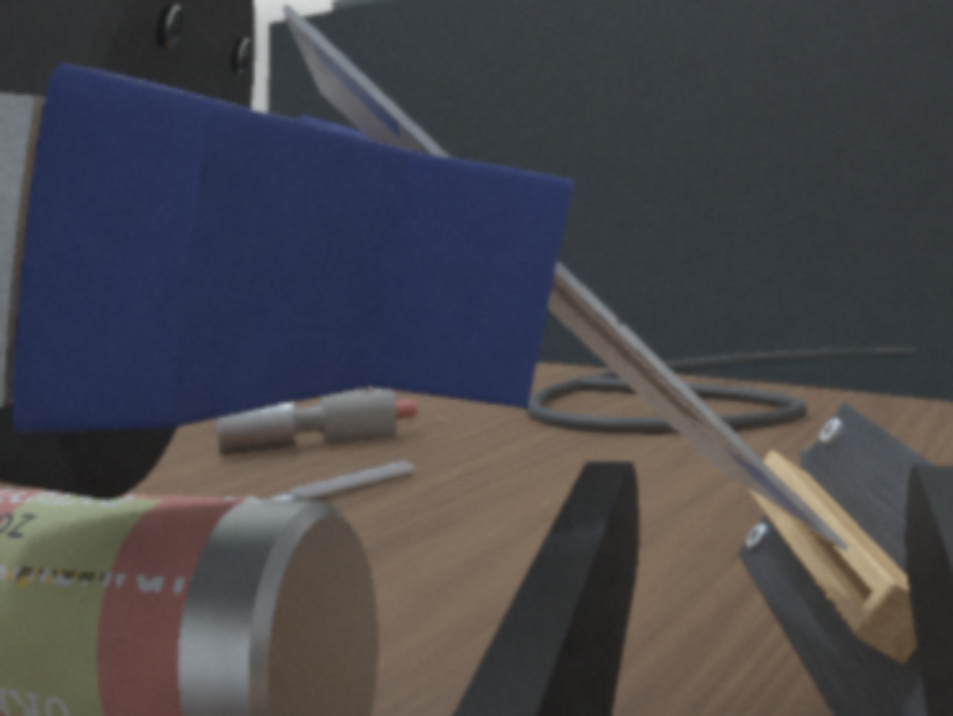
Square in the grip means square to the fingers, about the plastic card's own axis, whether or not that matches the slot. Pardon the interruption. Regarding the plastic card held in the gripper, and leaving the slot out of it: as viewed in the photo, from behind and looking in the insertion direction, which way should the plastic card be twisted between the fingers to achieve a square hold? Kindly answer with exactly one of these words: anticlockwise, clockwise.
clockwise
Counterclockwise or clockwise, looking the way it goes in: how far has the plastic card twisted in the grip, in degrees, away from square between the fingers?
counterclockwise, 7 degrees
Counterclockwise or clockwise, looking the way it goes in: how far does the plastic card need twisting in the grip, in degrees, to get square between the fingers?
clockwise, 7 degrees
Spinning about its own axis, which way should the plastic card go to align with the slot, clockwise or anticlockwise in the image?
It should go clockwise.
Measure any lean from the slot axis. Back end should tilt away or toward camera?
away
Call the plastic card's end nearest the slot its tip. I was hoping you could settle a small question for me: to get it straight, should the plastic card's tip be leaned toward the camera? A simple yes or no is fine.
Yes
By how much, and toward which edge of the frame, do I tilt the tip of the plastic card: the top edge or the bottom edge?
10° toward the top edge
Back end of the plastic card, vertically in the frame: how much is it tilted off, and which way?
10°, up
